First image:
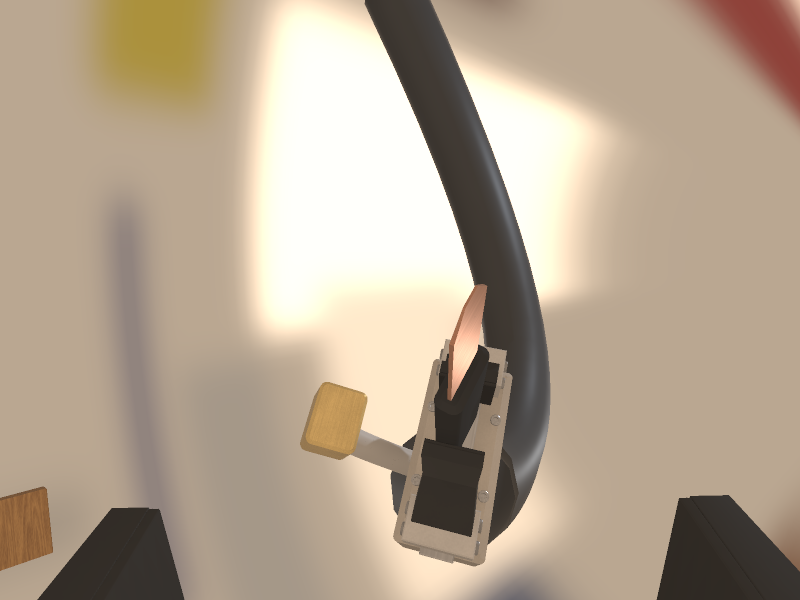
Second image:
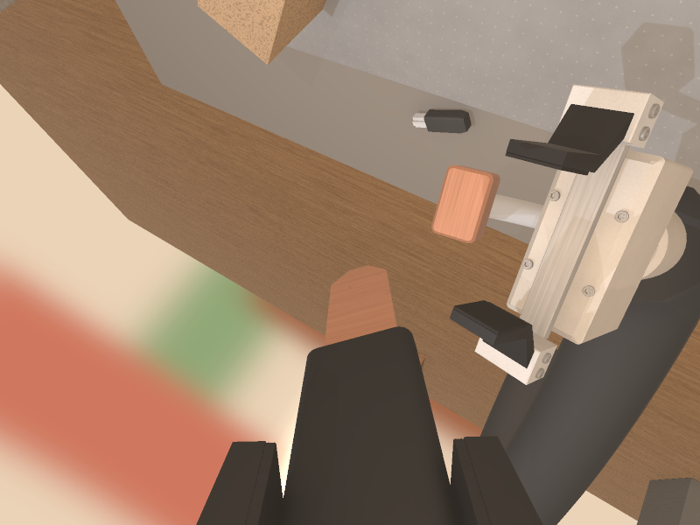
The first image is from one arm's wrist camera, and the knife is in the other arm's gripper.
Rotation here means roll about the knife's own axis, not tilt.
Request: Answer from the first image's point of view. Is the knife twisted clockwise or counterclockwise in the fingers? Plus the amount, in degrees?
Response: Clockwise, 15.4°
